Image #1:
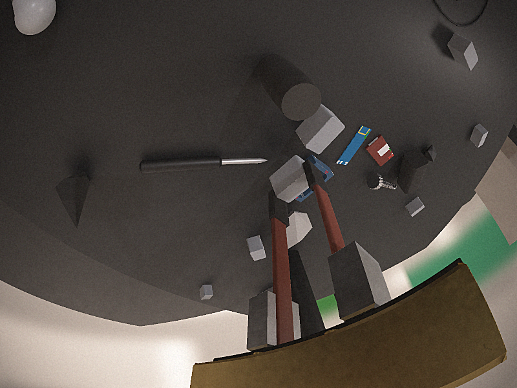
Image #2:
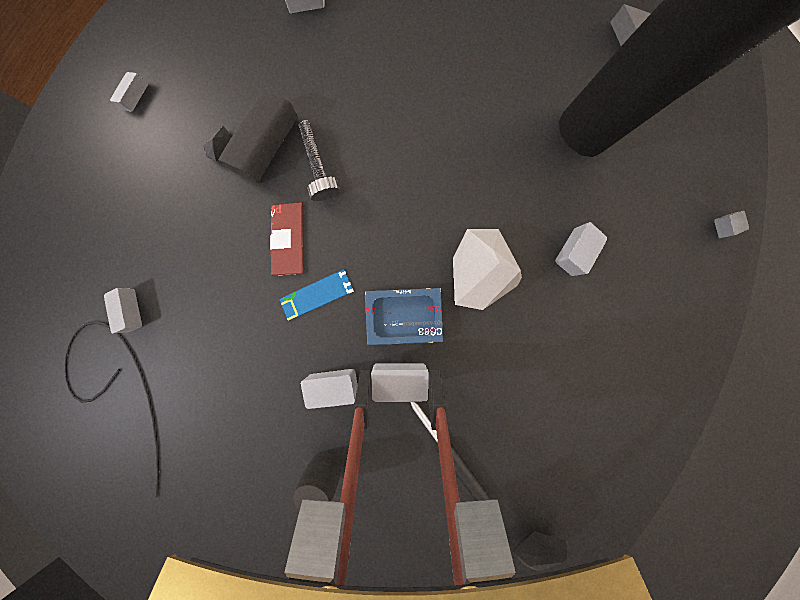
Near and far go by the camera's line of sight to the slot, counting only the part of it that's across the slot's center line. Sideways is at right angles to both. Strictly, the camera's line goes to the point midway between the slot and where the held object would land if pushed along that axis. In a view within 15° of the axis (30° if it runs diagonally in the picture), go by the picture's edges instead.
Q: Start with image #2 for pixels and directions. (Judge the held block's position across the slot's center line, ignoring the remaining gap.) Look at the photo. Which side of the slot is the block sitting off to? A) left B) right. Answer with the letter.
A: A
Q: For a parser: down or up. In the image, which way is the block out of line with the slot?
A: down
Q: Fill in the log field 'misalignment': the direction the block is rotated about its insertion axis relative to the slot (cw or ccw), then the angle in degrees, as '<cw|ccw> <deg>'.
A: cw 2
